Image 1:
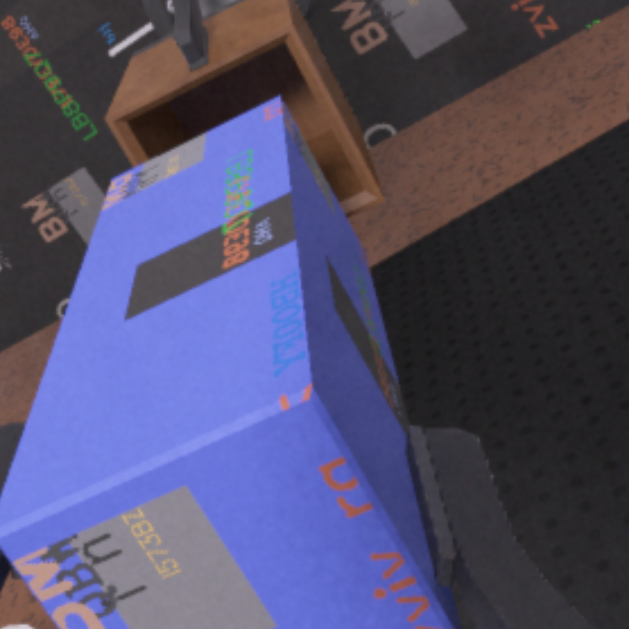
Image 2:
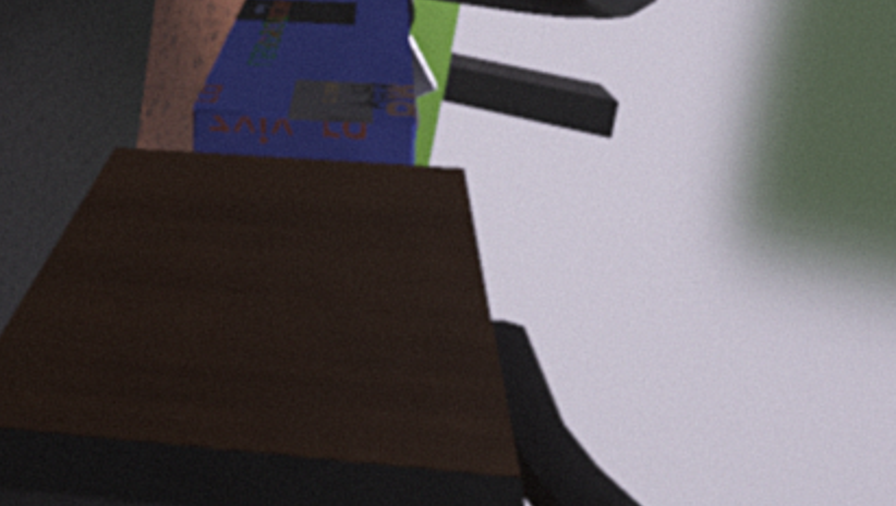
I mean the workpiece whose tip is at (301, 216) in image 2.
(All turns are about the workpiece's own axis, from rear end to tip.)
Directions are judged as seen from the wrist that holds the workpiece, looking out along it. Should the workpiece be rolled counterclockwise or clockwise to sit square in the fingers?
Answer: clockwise
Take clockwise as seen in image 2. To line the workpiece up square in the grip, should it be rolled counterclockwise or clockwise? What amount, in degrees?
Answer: 29° counterclockwise
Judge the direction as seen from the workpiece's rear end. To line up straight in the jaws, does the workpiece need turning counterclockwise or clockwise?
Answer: clockwise
